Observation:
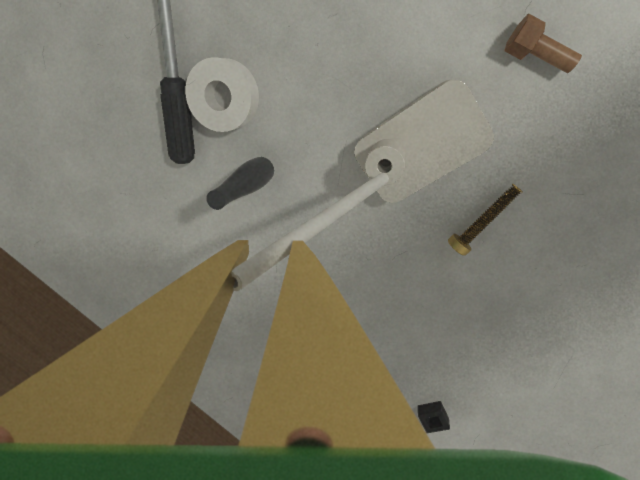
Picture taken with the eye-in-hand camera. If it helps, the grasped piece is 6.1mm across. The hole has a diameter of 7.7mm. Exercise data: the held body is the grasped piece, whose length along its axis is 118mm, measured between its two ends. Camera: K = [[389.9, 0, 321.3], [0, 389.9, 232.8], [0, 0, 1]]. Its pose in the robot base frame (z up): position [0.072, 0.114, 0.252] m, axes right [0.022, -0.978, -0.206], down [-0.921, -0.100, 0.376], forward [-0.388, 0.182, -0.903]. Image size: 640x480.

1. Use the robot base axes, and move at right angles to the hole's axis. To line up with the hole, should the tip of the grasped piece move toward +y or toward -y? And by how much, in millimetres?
0 mm

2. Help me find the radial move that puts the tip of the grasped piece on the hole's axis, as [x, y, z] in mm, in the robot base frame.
[4.4, 0.2, 0.0]

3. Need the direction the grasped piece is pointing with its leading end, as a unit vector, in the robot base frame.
[0.03, -0.29, -0.96]

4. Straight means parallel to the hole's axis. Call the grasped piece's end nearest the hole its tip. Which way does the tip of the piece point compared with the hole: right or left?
Right

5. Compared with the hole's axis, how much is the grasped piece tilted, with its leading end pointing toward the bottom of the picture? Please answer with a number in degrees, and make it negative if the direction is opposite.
-1

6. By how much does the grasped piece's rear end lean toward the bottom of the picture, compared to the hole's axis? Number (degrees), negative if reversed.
1

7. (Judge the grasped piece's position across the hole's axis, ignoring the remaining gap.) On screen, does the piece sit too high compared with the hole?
No

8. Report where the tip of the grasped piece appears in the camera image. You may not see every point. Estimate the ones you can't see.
(383, 178)

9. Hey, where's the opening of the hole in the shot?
(384, 166)

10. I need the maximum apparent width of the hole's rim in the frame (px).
14

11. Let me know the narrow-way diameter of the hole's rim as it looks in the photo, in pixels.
14

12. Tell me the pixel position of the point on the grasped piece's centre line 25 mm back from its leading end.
(364, 191)

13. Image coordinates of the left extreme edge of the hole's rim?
(377, 165)

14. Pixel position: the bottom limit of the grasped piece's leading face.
(382, 184)

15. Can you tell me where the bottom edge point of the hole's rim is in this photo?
(384, 173)

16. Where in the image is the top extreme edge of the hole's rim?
(385, 159)

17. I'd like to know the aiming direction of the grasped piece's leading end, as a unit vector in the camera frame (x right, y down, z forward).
[0.48, -0.36, 0.80]

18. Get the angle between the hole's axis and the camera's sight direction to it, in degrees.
13

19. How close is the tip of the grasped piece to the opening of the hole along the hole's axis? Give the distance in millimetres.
Can't tell exactly when looking along the axis: probably 6 to 28 mm. A look from the side would help.

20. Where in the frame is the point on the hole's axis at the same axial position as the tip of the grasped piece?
(383, 170)

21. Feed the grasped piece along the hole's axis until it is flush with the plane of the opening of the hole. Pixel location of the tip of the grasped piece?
(384, 174)
